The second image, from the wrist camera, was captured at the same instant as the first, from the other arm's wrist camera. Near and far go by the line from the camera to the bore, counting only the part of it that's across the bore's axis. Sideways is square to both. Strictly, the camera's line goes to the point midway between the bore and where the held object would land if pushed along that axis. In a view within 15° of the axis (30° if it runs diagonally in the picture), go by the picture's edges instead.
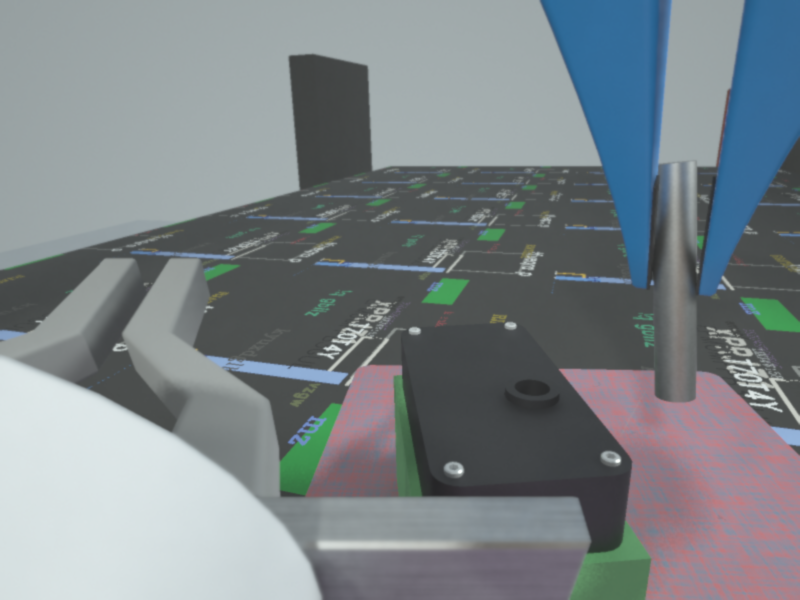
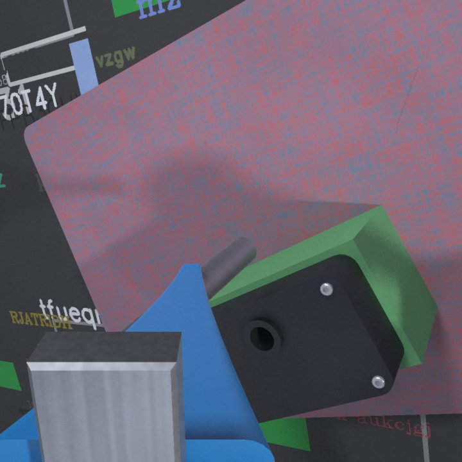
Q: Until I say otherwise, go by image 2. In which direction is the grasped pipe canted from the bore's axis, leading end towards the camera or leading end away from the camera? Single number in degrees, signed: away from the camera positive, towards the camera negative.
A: -8
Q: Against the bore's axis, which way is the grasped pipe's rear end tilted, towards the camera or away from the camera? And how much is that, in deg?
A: Away, 8°
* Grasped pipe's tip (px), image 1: (675, 395)
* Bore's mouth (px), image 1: (532, 387)
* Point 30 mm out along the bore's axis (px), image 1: (537, 291)
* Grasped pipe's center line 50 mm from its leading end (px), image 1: (674, 211)
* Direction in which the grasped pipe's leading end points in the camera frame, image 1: [0.10, 0.98, 0.19]
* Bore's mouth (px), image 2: (261, 339)
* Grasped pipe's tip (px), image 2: (244, 249)
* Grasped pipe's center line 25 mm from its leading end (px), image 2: (205, 282)
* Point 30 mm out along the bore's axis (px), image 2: (225, 381)
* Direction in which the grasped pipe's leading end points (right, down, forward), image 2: [0.53, -0.40, 0.75]
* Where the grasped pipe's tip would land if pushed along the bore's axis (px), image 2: (248, 246)
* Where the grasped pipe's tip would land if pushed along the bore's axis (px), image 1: (673, 406)
